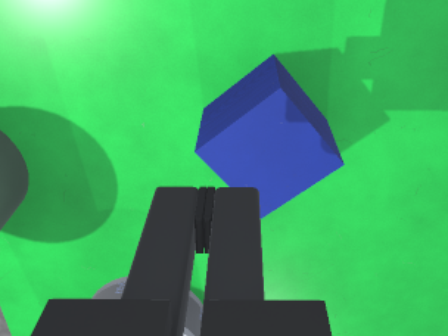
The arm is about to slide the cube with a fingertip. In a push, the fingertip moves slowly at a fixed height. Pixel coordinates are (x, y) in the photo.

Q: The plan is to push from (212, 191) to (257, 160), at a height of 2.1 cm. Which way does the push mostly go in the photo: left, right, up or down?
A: right

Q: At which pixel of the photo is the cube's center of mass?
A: (267, 134)

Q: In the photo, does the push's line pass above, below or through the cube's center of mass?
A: Below it

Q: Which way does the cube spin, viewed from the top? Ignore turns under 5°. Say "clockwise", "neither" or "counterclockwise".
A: counterclockwise
